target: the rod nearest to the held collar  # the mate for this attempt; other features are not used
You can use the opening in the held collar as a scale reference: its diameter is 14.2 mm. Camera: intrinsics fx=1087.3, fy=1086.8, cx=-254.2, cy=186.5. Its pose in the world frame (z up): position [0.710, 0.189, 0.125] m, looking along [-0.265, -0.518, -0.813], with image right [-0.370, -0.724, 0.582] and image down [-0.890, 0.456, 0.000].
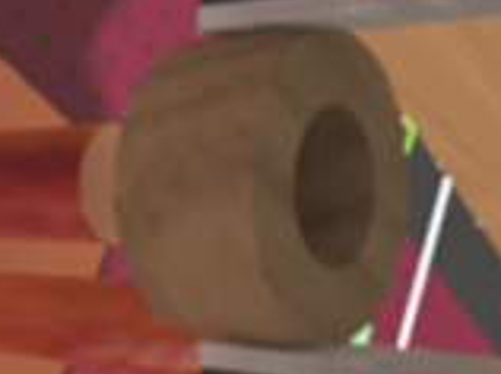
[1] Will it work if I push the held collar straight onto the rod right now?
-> Yes. It's lined up and straight, so guide it straight on.
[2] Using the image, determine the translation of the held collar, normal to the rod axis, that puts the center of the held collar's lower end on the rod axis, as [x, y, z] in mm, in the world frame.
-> [0.4, 0.1, 0.0]
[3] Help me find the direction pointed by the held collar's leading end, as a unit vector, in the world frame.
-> [0.00, 0.01, -1.00]
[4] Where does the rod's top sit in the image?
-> (118, 183)
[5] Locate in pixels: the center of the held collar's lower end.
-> (199, 186)
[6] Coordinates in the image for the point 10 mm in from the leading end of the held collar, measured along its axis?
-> (306, 186)
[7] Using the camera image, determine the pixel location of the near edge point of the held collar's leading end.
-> (111, 187)
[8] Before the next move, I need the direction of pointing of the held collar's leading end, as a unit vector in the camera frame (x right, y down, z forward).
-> [-0.59, 0.00, 0.81]
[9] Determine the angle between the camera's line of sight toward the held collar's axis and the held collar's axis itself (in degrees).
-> 59°
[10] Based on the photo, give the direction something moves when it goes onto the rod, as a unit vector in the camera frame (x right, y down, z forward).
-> [-0.58, 0.00, 0.81]
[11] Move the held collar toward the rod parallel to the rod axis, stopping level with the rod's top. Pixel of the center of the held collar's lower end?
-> (120, 186)
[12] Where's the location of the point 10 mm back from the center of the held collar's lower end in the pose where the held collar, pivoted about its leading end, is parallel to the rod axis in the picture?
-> (305, 186)
